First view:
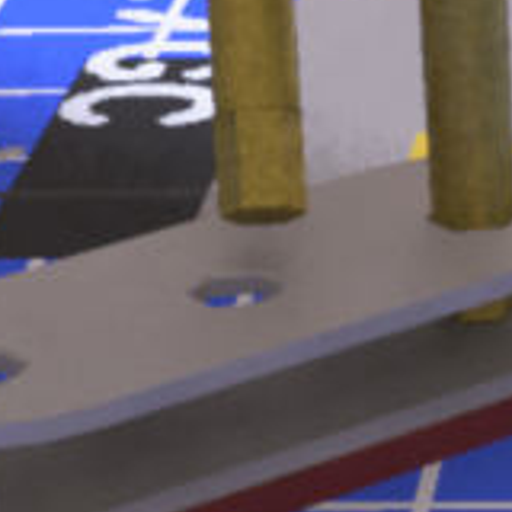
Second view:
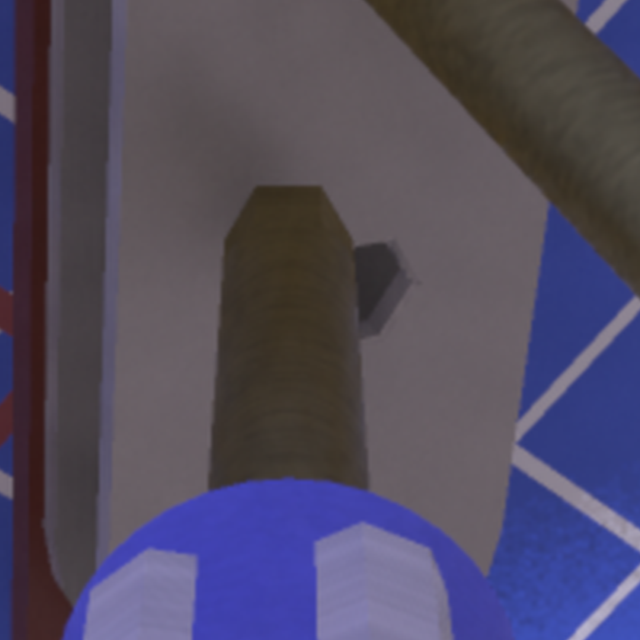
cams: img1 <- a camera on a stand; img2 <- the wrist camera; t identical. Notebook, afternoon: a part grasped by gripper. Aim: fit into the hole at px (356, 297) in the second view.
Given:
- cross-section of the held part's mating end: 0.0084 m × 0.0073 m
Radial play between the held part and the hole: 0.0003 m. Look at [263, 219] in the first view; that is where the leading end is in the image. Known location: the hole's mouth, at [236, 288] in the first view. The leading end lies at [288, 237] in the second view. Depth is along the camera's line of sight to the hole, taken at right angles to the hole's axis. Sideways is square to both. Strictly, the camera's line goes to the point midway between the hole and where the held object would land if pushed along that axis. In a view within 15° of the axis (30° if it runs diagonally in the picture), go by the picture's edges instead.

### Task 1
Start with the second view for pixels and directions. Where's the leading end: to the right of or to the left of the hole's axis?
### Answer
Left

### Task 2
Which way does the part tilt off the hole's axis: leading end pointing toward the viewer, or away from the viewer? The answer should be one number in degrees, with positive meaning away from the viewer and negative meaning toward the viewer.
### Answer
29

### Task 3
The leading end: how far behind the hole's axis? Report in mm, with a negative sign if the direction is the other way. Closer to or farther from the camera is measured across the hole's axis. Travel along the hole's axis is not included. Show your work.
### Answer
The second view: leading end at [288, 237], hole at [356, 297]
The first view: leading end at [263, 219], hole at [236, 288]
Let g be the gap along the axis, d the offset away from the second view's camera, and s the offset to the right in the second view
s ≈ -1.0 mm
In the second view it looks -5.9 mm out along the axis: 0.69 g + 0.73 d = -5.9
In the first view it looks 6.3 mm out along the axis: 0.93 g - 0.33 d - 0.14 s = 6.3
Solving: g = 2.8 mm, d = -10.7 mm
=> -10.7

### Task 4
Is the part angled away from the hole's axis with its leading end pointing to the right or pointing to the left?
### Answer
Right
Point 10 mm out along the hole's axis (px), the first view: [228, 186]
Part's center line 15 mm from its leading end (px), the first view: [254, 64]
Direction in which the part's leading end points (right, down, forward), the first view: [0.07, 0.99, -0.13]
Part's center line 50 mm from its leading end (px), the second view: [288, 514]
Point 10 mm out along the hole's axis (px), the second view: [421, 378]
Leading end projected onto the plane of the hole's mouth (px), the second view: [270, 215]
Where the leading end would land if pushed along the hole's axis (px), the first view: [265, 246]
